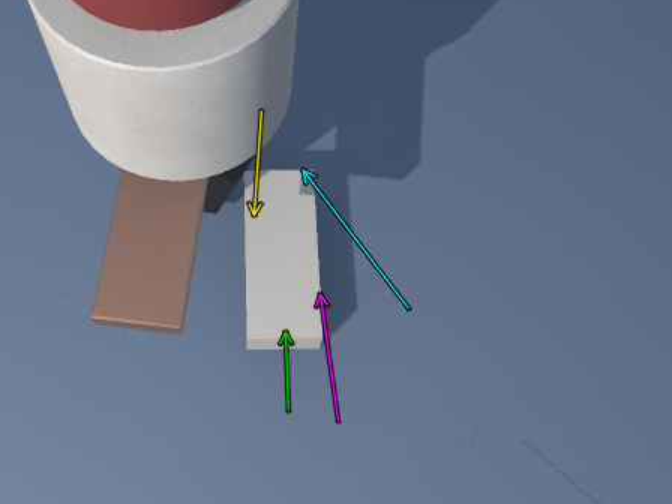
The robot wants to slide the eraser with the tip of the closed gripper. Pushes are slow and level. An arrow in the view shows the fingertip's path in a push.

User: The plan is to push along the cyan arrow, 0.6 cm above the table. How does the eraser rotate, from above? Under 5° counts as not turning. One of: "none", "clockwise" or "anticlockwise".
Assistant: anticlockwise
